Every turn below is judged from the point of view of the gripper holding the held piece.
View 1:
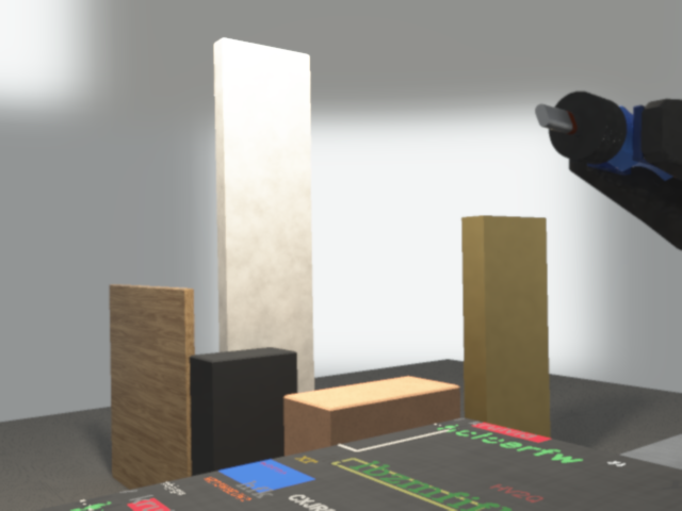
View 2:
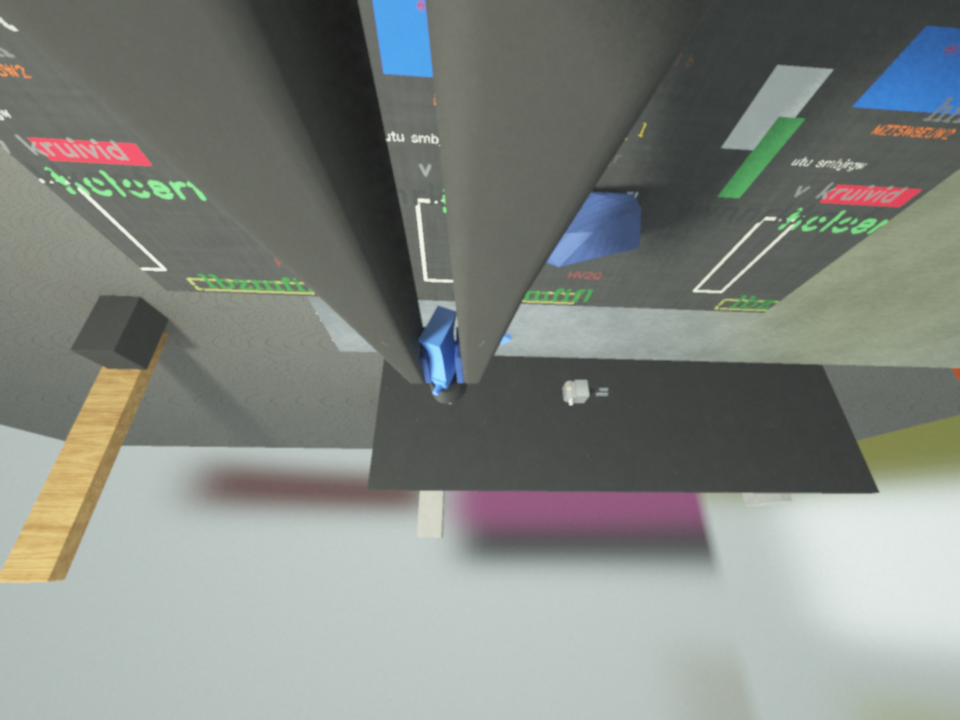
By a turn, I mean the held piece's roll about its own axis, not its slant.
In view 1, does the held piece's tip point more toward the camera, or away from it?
toward
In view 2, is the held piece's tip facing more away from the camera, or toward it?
away
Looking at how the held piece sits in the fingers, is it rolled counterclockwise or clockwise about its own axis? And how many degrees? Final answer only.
21° clockwise
